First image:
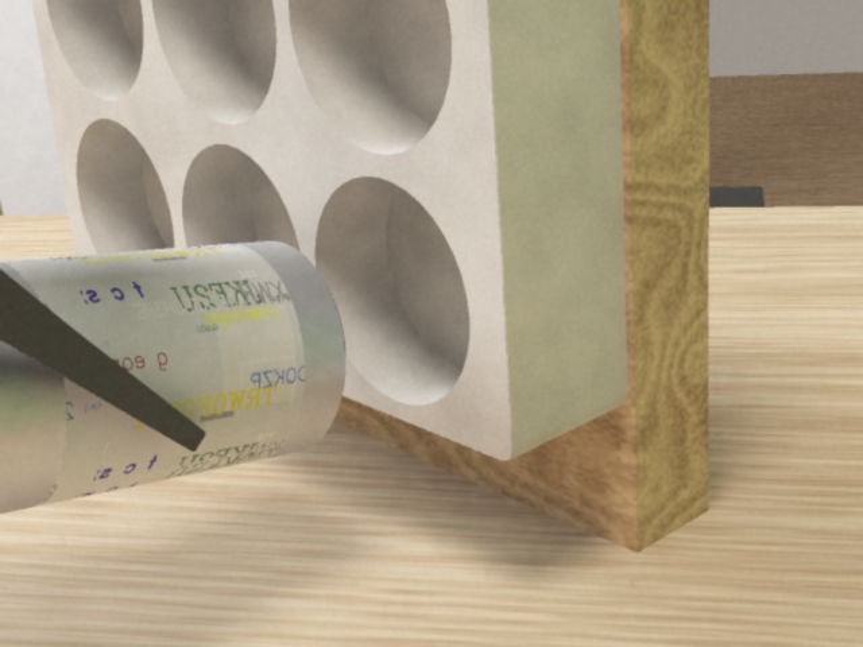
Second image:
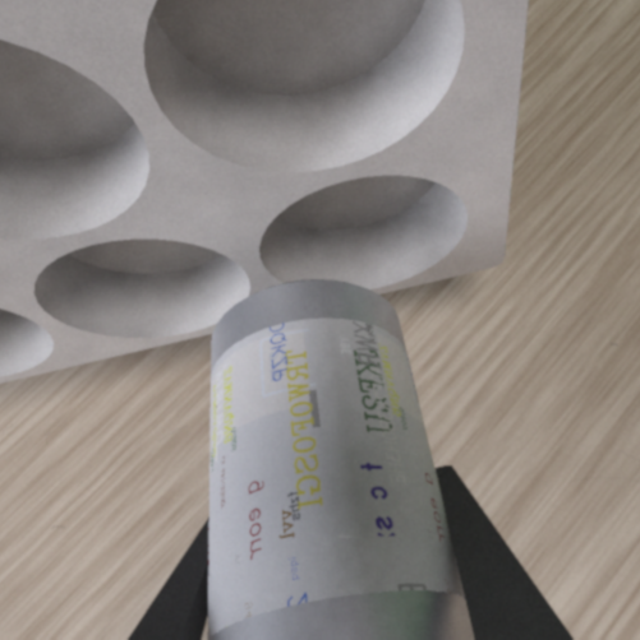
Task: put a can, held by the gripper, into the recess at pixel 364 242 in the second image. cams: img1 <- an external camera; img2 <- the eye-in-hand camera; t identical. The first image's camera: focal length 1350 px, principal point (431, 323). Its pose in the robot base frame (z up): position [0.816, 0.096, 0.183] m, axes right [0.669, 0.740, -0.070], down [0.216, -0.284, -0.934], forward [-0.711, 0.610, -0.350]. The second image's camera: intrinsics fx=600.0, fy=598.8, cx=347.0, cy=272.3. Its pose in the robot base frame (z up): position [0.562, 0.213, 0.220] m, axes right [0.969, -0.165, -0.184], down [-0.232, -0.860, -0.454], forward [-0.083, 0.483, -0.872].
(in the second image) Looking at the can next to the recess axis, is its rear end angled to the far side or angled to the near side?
near side

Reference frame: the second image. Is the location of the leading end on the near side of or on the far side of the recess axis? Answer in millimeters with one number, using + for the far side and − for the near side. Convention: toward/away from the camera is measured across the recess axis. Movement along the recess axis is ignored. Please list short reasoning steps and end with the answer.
The second image: leading end at (306, 335), recess at (364, 242)
The first image: leading end at (283, 346), recess at (387, 292)
Let g be the gap along the axis, d the offset away from the second image's camera, and s the offset to the right in the second image
s ≈ -22.1 mm
In the second image it looks 24.3 mm out along the axis: 0.85 g + 0.52 d + 0.04 s = 24.3
In the first image it looks 4.3 mm across the axis (down is positive): 0.86 d + 0.51 s = 4.3
Solving: g = 18.6 mm, d = 18.1 mm
Final answer: 18.1

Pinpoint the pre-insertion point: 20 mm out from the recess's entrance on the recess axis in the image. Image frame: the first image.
(328, 313)

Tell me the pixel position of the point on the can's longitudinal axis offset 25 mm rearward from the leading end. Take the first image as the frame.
(205, 357)

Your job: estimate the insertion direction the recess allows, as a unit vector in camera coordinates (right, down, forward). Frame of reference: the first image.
[0.74, -0.28, 0.61]

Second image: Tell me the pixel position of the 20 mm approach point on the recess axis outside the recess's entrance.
(377, 301)

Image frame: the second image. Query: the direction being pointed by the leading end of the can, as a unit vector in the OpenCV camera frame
[-0.14, -0.76, 0.64]

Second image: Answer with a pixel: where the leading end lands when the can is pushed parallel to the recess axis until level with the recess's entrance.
(299, 283)

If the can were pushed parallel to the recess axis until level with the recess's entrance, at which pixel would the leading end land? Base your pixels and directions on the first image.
(336, 327)

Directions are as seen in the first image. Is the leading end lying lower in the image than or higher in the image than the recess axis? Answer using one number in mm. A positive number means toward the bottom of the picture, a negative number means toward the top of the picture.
4.1

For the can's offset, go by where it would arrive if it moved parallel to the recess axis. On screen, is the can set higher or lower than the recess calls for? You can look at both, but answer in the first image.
lower
